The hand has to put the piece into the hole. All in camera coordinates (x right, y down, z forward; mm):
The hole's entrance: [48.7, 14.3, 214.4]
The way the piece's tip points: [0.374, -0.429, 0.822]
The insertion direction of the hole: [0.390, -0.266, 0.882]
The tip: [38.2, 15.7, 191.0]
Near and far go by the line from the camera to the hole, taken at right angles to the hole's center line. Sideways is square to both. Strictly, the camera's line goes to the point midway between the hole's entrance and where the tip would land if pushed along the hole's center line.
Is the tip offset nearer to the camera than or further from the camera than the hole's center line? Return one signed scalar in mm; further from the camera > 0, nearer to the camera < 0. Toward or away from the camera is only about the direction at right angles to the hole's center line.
-4.5

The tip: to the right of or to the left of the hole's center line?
Left

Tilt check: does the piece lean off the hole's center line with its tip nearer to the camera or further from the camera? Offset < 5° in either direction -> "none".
Nearer
